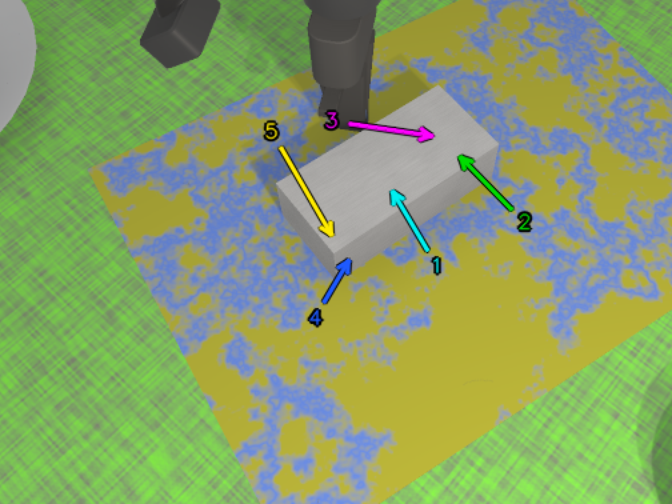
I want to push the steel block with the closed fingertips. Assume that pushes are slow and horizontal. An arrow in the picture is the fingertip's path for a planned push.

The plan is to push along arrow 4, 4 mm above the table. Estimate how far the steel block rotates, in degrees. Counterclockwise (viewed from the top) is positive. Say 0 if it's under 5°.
0
